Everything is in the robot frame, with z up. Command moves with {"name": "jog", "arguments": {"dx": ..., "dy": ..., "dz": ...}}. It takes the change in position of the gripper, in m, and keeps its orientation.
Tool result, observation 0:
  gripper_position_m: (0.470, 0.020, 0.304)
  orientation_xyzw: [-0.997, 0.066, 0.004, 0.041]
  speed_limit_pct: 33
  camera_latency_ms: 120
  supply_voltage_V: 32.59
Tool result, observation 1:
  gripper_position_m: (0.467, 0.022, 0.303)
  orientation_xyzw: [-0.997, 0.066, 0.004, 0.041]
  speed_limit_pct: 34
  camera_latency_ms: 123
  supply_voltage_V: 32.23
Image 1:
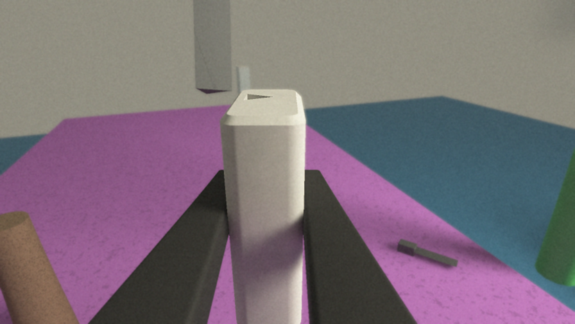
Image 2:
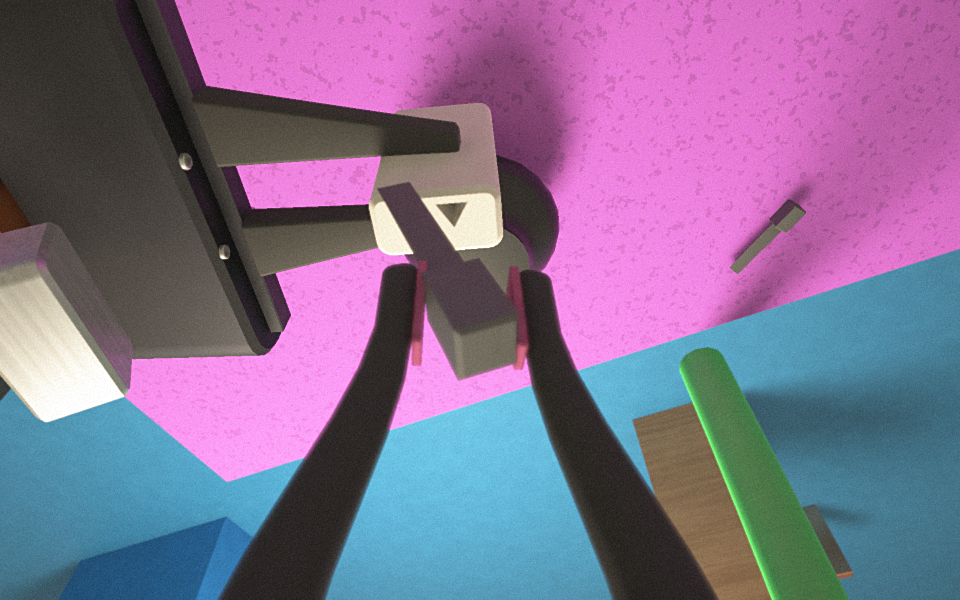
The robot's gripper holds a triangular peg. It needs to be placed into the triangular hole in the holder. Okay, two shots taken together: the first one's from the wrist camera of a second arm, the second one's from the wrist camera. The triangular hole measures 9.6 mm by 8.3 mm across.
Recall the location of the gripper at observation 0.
(0.470, 0.020, 0.304)
